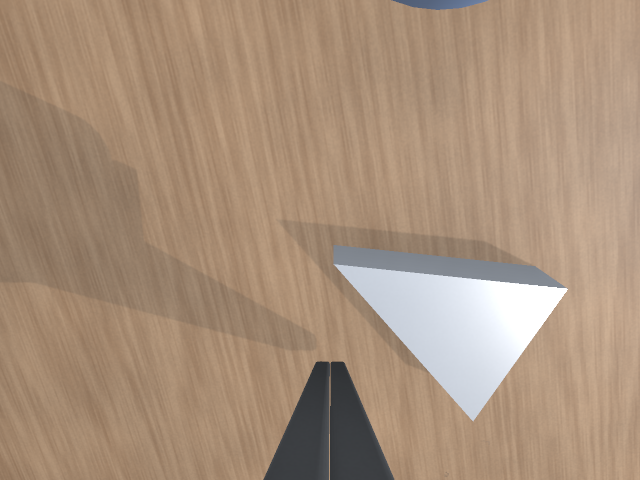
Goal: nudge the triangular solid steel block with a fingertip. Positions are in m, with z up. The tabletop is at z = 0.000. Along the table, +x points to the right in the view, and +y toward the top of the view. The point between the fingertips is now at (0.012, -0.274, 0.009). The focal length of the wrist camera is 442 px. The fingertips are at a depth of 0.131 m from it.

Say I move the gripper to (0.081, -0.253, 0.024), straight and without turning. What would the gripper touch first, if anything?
The triangular solid steel block

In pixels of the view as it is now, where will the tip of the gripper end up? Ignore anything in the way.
(608, 330)

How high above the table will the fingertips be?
0.024 m
